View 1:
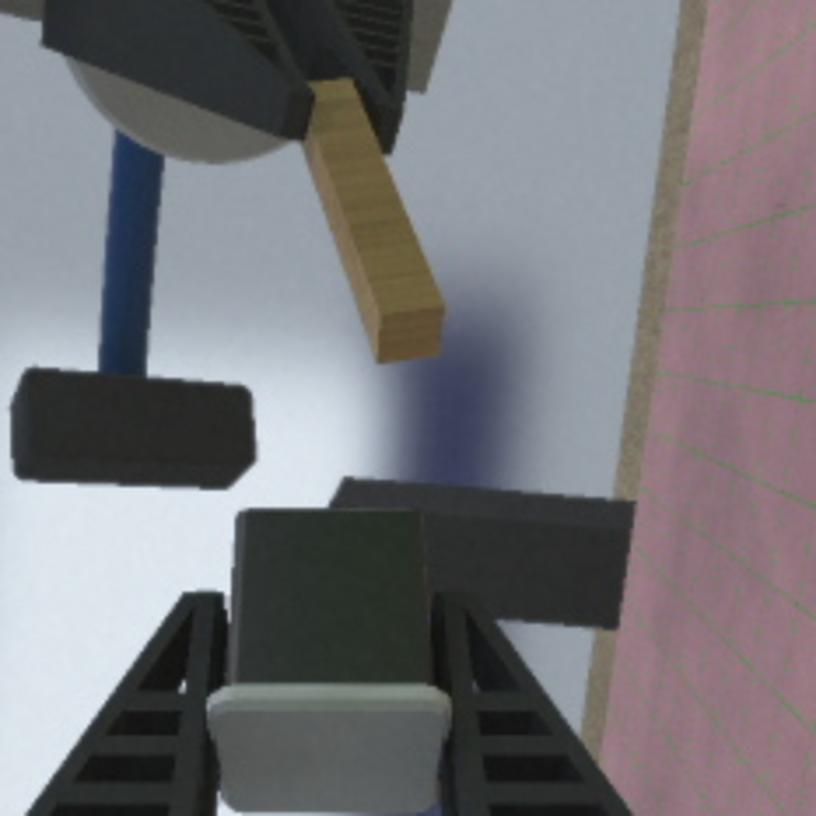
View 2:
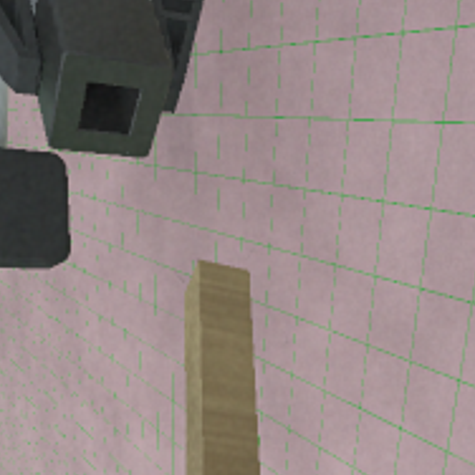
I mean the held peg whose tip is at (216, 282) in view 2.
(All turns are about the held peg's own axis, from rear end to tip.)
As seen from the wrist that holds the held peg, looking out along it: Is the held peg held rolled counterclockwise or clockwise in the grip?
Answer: clockwise

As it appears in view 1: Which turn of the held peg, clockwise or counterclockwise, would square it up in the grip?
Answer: clockwise

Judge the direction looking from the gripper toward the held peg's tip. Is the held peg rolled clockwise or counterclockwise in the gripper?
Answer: clockwise

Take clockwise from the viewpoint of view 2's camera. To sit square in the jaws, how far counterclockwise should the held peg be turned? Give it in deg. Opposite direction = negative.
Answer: 18
